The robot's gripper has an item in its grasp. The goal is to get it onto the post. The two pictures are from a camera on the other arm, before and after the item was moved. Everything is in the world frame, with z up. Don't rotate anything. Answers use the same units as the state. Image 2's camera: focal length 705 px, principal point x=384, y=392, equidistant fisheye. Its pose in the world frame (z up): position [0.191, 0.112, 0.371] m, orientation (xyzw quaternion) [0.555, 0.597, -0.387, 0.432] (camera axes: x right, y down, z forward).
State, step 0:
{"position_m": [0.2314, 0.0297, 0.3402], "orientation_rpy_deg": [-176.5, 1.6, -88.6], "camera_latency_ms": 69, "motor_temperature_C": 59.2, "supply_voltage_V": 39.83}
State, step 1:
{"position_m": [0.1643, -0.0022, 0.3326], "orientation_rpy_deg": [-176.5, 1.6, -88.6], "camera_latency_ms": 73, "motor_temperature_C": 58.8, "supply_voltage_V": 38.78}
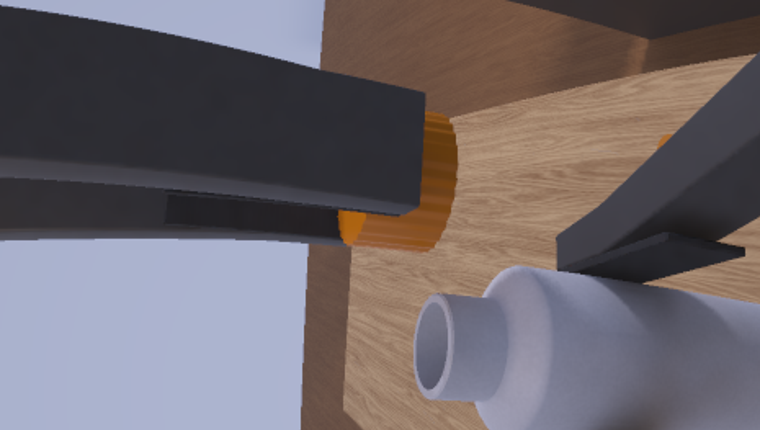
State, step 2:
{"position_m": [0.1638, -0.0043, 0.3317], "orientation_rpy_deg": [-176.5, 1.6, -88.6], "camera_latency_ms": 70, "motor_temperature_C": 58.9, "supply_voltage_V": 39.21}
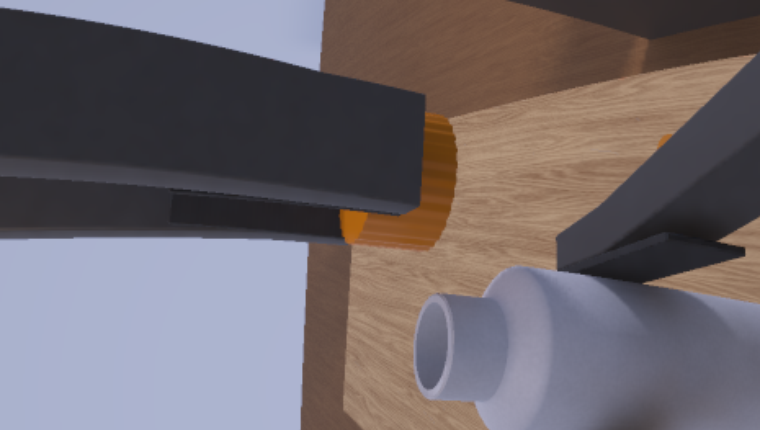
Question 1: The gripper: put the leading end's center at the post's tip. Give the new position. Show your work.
Now at [0.1638, -0.0043, 0.3317]
Move by [0.0294, 0.0017, 0.0003]
x: 0.1638 + 0.0294 = 0.1932
y: -0.0043 + 0.0017 = -0.0026
z: 0.3317 + 0.0003 = 0.3320
Answer: [0.1932, -0.0026, 0.3320]
